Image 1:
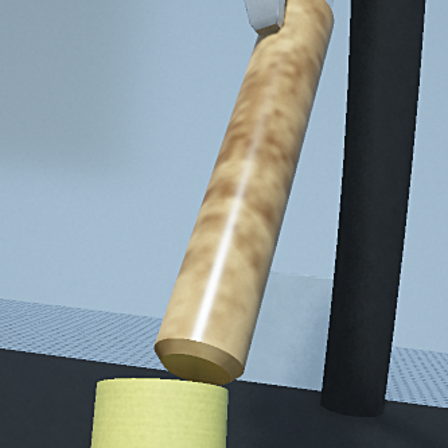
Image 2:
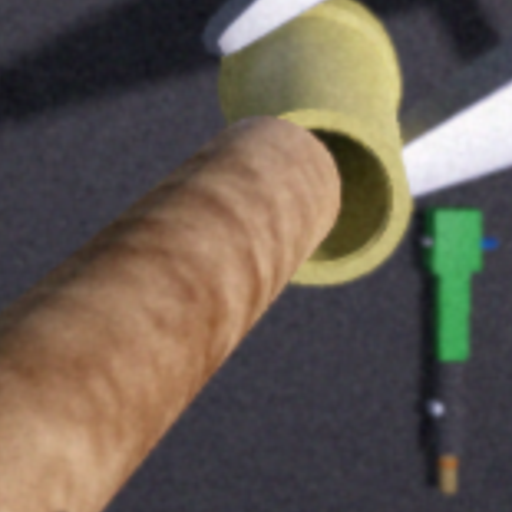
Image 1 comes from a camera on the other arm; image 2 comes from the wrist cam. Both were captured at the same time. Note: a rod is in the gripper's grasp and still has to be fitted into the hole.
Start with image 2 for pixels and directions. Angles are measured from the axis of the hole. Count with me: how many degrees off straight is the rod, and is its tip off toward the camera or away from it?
6 degrees, away from the camera.
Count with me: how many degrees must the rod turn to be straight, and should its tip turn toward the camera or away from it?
6 degrees, toward the camera.
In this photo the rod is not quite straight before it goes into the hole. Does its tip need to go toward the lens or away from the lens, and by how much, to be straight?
Toward the lens, 6°
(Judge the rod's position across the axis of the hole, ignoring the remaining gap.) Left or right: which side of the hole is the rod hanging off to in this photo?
left
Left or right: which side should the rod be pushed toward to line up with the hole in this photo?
right
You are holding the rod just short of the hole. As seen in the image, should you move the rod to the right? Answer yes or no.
Yes
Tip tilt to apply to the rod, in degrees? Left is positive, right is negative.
+17°
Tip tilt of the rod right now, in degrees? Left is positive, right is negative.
-17°
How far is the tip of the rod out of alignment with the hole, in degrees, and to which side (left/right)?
17 degrees, right
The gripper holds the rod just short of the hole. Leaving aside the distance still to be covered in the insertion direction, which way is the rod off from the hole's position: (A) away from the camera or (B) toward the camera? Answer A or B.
B
